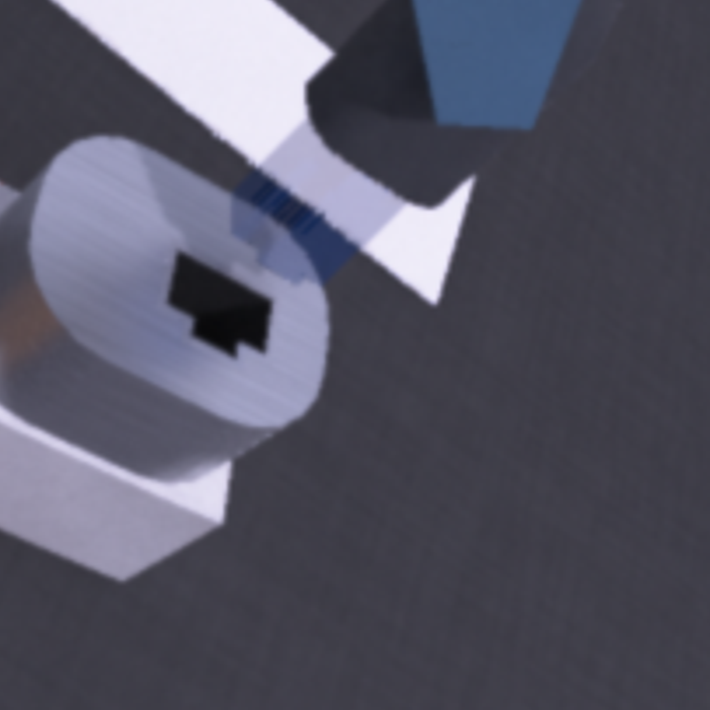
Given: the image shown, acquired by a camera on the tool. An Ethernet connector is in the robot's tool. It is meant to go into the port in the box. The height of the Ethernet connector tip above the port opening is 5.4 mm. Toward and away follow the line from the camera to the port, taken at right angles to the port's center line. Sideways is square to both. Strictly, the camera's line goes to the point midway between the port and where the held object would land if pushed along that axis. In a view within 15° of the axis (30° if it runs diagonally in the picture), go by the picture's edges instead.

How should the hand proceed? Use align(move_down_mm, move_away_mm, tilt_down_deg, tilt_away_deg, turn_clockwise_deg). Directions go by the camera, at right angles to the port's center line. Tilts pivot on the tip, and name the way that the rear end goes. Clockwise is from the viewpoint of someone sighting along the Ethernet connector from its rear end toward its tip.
align(1.6, -6.1, 5, -14, 0)
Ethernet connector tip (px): (274, 240)
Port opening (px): (221, 302)
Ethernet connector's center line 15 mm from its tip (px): (370, 147)
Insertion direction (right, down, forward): [-0.65, 0.54, 0.53]
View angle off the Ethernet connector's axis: 61 degrees
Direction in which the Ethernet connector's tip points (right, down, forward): [-0.68, 0.67, 0.31]
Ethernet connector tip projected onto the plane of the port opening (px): (244, 264)
